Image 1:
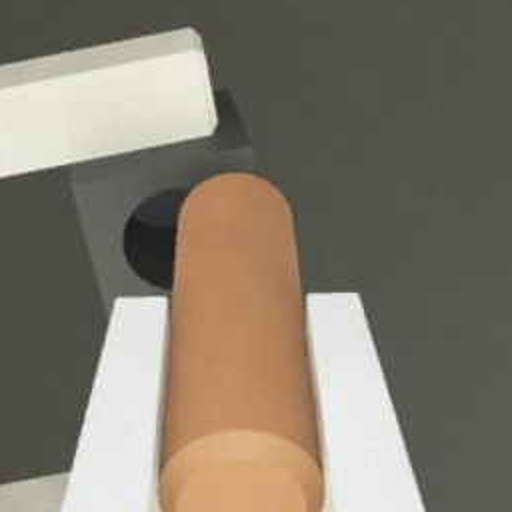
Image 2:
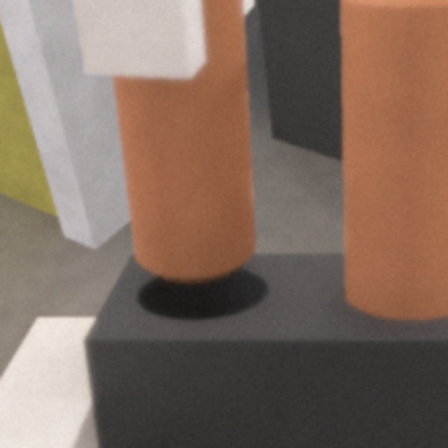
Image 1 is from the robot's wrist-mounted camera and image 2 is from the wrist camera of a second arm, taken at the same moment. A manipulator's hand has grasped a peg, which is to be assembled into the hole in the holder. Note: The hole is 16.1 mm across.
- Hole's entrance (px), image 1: (180, 240)
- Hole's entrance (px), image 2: (203, 291)
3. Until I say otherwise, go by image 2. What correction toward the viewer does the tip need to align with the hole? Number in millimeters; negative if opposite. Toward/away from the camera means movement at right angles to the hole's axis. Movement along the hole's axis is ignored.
8
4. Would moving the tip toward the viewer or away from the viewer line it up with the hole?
Toward
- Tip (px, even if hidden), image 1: (235, 218)
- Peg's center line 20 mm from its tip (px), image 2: (183, 114)
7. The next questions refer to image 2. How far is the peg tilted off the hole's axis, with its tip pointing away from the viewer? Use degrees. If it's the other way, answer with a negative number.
7.8
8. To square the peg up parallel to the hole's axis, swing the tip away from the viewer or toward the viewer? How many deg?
Toward, 7.8°
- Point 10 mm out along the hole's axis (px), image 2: (197, 215)
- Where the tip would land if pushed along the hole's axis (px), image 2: (197, 266)
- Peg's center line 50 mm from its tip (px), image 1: (240, 455)
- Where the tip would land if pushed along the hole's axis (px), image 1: (234, 215)
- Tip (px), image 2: (196, 259)
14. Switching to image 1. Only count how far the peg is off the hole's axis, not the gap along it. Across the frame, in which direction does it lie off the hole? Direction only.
right
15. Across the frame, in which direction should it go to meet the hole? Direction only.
left
